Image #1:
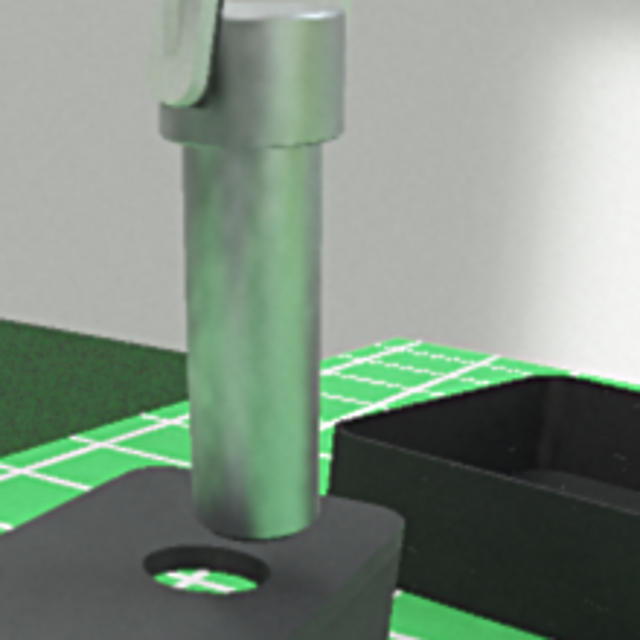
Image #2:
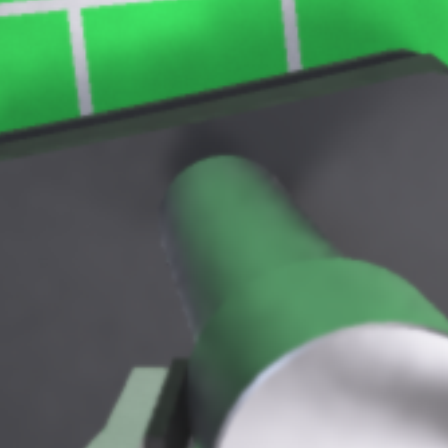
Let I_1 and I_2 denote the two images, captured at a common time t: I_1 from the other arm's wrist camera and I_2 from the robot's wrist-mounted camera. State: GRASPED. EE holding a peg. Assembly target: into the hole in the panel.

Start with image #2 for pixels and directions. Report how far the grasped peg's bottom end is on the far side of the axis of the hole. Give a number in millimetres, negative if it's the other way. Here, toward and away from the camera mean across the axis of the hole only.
-10.7
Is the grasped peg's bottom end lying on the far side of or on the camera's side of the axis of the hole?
camera's side
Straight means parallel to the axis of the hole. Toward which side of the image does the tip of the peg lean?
Left
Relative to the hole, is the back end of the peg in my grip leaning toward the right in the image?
Yes
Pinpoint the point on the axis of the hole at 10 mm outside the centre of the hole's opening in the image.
(229, 261)
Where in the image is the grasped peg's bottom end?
(223, 217)
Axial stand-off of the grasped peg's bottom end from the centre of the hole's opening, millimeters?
14.0 mm
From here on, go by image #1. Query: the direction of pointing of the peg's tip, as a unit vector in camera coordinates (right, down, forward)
[0.00, 0.90, 0.43]
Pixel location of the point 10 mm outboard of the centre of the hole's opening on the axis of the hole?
(210, 523)
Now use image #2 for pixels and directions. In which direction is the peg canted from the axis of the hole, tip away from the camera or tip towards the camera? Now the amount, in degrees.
away, 1°
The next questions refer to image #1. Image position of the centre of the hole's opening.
(206, 567)
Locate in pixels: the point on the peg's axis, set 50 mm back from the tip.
(253, 288)
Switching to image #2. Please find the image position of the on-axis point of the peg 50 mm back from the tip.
(271, 302)
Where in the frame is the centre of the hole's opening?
(230, 247)
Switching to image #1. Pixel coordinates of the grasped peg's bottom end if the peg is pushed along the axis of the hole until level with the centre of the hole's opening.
(250, 579)
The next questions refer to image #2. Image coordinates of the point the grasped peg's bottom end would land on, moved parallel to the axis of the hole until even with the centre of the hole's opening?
(225, 199)
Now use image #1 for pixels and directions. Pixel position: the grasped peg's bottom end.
(256, 517)
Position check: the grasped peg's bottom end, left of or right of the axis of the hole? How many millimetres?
right, 9.6 mm
